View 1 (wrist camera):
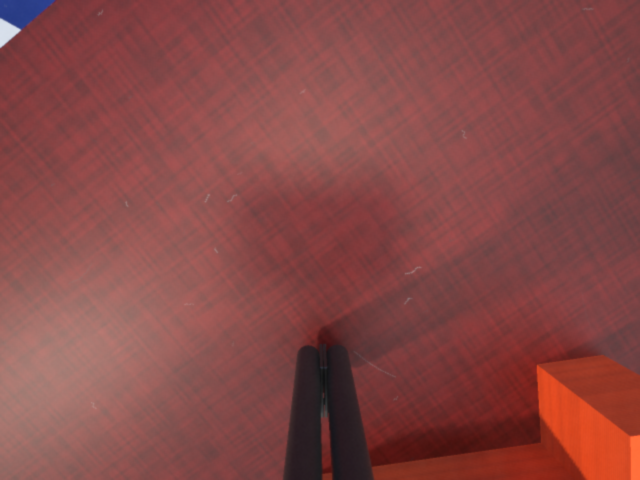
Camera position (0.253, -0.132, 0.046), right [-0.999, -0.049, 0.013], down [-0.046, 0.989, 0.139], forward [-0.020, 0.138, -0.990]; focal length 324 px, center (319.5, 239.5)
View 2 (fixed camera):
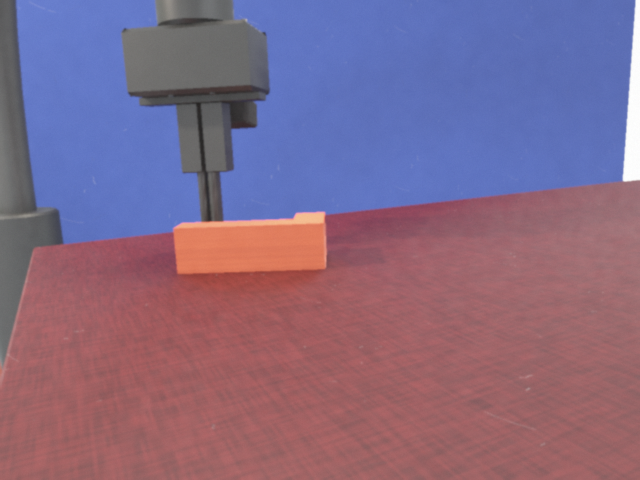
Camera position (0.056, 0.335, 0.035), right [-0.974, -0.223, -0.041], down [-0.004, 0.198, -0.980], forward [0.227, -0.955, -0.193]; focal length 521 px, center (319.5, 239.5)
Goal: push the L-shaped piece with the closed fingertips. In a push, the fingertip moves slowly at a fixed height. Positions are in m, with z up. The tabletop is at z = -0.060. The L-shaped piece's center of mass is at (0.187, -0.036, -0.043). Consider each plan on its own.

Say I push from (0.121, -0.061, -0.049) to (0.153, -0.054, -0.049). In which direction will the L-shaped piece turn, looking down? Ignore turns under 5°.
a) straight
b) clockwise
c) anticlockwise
a

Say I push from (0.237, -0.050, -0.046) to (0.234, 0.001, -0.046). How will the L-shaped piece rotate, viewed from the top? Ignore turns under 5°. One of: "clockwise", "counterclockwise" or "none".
counterclockwise

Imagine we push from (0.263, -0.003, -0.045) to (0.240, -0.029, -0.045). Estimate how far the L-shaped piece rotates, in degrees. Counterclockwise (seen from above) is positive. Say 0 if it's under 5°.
-10

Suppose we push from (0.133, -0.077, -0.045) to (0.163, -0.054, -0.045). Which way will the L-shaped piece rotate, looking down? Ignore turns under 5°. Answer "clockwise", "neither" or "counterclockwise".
neither

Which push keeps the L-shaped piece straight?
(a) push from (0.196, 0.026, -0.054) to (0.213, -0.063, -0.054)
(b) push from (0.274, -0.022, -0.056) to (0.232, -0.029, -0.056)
(b)

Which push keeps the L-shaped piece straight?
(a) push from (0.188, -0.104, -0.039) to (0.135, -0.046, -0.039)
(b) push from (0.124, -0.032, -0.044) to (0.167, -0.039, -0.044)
(b)

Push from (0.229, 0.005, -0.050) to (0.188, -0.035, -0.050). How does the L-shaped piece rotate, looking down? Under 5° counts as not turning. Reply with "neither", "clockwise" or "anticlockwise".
clockwise

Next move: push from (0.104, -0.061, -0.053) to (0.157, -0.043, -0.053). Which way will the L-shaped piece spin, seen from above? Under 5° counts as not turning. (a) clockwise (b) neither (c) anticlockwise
b
